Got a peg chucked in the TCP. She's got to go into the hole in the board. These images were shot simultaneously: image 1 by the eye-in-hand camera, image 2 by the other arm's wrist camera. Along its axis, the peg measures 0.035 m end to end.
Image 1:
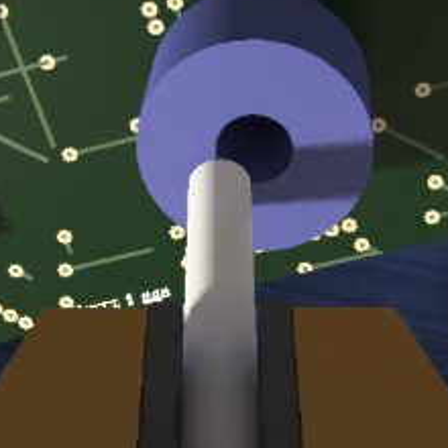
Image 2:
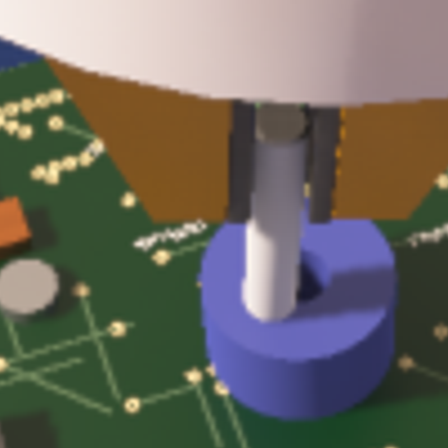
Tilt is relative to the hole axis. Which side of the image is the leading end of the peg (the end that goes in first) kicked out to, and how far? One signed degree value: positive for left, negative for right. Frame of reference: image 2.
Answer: 3°
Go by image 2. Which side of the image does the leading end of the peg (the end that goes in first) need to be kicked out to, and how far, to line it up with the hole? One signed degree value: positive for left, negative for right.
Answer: -3°
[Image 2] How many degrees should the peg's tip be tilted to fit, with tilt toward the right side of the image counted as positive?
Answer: 3°
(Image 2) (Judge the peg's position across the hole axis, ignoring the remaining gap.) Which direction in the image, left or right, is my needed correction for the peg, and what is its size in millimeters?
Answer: Right, 2.9 mm
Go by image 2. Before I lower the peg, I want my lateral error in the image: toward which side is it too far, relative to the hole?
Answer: The left.
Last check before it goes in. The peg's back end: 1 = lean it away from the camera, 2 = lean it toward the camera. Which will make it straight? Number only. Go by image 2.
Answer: 1
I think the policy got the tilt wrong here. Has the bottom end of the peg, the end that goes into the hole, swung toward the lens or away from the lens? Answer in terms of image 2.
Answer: away
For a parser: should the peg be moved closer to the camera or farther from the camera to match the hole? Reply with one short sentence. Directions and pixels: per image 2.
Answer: It should be moved farther from the camera.
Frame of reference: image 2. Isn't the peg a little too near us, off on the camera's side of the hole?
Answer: Yes
